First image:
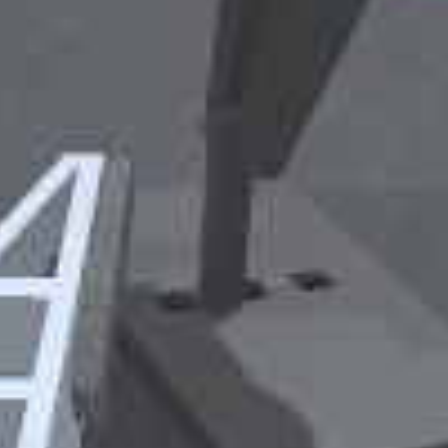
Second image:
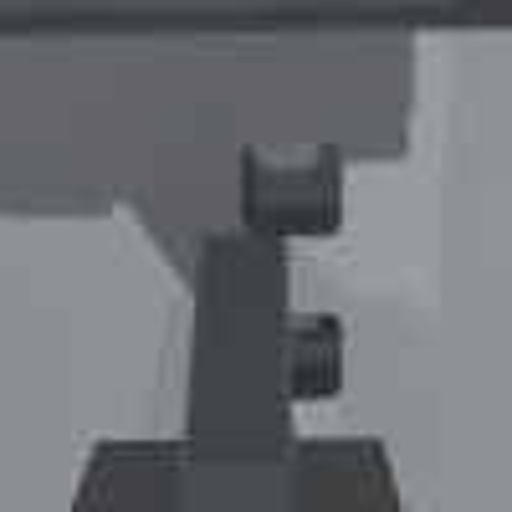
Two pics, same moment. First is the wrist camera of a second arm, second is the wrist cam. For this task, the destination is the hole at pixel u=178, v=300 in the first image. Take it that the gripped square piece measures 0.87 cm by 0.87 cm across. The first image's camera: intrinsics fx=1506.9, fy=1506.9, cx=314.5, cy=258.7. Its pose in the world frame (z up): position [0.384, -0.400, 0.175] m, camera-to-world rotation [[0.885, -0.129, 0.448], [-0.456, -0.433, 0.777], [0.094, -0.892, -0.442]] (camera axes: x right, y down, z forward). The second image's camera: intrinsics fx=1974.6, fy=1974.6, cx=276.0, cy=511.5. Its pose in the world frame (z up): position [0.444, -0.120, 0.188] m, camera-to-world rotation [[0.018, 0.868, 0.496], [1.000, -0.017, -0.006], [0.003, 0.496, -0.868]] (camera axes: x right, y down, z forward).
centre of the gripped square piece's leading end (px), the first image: [220, 299]
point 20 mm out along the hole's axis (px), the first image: [183, 222]
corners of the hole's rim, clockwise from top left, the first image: [152, 294], [189, 288], [204, 306], [167, 312]
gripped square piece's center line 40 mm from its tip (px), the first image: [232, 138]
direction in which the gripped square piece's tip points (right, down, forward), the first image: [-0.09, 0.89, 0.44]
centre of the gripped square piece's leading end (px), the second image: [244, 279]
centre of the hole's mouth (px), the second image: [291, 191]
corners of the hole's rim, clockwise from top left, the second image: [241, 145], [340, 143], [340, 236], [243, 238]
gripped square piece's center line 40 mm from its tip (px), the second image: [238, 479]
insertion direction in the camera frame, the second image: [0.00, -0.50, 0.87]
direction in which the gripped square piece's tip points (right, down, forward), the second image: [0.00, -0.50, 0.87]
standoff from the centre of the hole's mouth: 1 mm
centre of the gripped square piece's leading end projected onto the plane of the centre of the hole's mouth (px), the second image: [244, 273]
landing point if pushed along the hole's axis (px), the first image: [219, 304]

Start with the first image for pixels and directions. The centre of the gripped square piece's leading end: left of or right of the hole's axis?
right

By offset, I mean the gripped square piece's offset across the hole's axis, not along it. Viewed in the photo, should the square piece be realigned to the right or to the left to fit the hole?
Left

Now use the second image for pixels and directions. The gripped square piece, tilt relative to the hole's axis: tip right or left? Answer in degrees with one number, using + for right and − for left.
0

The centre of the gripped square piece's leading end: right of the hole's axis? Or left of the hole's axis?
left

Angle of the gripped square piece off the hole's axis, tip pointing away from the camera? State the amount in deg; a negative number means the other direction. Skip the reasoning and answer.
0
